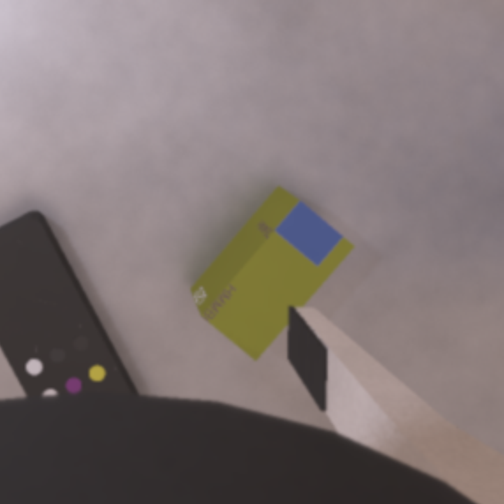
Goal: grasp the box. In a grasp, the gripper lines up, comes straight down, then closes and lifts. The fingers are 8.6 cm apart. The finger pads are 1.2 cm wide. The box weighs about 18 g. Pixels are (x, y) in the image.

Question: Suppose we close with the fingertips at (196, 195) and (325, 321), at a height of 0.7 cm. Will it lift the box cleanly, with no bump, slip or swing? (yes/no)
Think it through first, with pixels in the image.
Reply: Way in: clear.
The fingers overlap it by 2.8 cm from their tips.
Width at the pads: 3.1 cm
Once gripped, the pads press on it head-on.
Weight: about 18 g
Center of mass: (267, 268), 0.1 cm horizontally from the middle of where it's gripped
The pads can hold that.
Answer: yes
